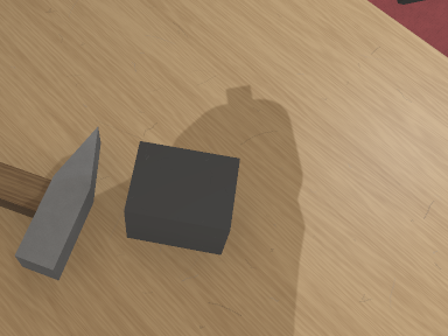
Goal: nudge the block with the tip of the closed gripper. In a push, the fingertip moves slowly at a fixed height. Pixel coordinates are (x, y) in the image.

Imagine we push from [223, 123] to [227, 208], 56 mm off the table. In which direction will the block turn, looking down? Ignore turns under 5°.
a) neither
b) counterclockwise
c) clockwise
c
